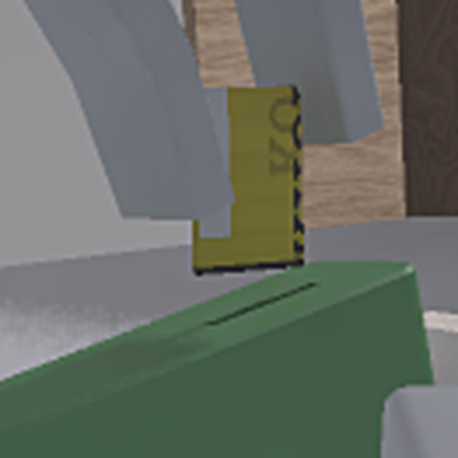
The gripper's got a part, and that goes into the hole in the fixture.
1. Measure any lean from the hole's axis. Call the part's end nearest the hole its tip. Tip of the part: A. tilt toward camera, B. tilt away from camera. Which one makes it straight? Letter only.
B
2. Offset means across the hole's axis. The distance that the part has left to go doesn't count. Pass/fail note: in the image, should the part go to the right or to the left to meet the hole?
To the right
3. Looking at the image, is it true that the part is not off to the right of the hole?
Yes
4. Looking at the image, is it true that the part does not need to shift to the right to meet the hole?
No
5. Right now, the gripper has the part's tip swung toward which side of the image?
Left
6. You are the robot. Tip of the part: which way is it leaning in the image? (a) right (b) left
b
